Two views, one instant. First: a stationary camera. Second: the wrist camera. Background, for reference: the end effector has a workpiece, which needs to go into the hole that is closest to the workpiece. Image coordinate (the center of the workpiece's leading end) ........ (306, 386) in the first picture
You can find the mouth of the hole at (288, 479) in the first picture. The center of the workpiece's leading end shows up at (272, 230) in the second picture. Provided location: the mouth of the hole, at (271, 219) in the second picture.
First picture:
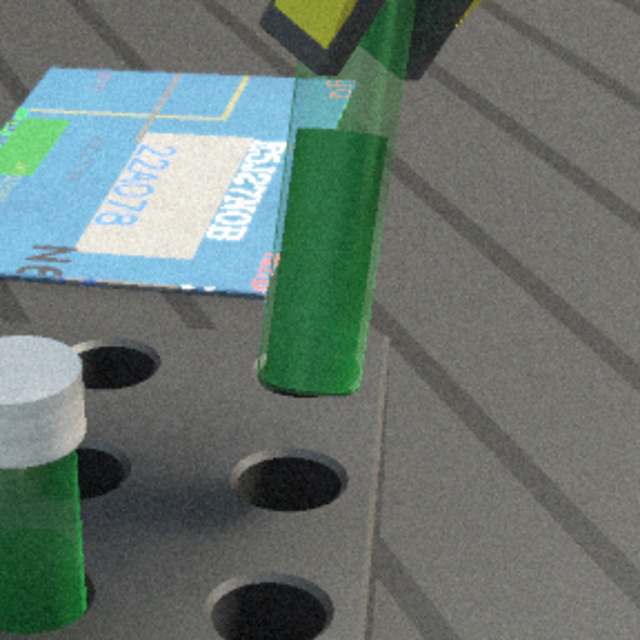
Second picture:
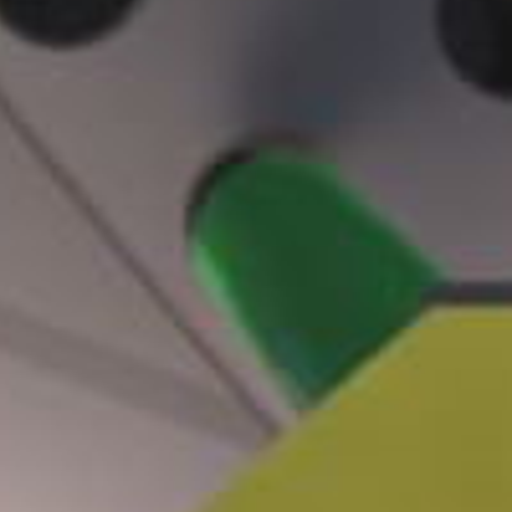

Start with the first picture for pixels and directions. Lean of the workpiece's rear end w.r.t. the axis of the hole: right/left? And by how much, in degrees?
7° right
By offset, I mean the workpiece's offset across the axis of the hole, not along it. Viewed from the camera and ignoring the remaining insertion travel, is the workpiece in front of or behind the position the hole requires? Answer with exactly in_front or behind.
in_front
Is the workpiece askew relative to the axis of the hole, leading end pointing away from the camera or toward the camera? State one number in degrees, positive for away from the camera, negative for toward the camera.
-20
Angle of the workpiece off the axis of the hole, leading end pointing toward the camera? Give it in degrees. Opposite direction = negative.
20
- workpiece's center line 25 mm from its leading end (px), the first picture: (324, 259)
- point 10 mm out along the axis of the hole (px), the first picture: (289, 437)
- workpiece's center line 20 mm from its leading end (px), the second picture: (328, 295)
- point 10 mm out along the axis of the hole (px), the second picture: (285, 221)
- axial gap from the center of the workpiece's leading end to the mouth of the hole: 23.0 mm
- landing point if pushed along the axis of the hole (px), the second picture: (242, 226)
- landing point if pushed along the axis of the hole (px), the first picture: (305, 484)
